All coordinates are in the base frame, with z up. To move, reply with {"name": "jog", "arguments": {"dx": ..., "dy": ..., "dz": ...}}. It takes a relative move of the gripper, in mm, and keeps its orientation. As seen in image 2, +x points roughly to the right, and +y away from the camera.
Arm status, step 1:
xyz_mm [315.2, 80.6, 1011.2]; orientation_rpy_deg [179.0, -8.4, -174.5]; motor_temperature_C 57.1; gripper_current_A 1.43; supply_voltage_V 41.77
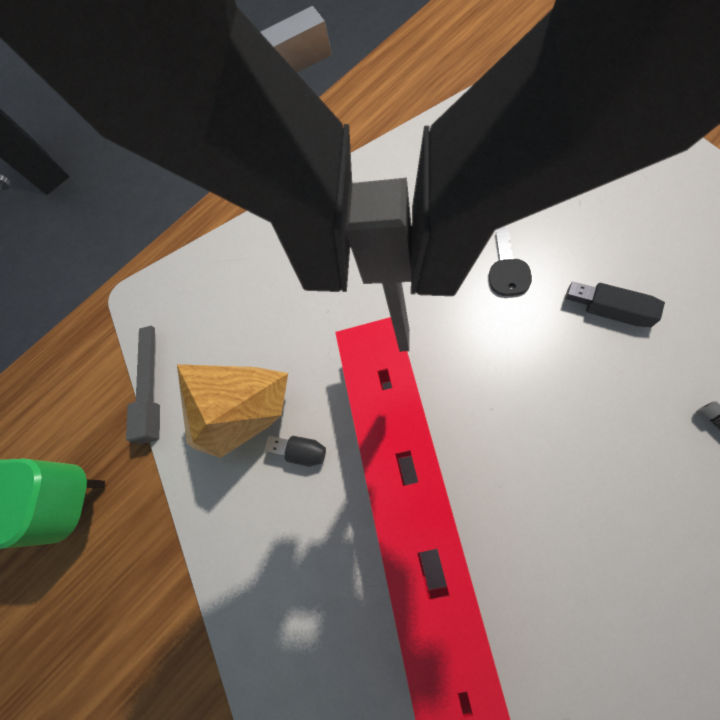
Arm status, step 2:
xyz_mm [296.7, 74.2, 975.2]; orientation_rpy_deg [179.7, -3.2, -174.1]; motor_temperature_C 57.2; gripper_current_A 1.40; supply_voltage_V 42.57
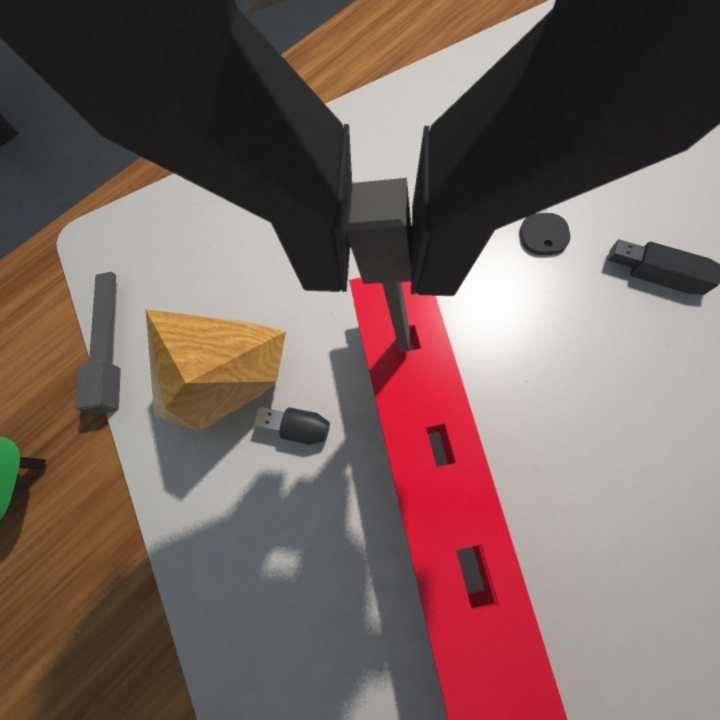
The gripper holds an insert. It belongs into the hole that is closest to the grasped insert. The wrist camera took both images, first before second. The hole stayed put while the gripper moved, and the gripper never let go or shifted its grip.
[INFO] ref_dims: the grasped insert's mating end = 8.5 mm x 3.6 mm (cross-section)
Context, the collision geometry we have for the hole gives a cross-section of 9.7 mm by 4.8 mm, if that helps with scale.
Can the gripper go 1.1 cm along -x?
{"name": "jog", "arguments": {"dx": -11.0, "dy": 0.0, "dz": 0.0}}
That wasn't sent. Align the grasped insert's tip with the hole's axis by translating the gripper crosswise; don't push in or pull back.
{"name": "jog", "arguments": {"dx": 2.3, "dy": 2.6, "dz": 0.0}}
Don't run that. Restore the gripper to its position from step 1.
{"name": "jog", "arguments": {"dx": 18.5, "dy": 6.4, "dz": 36.0}}
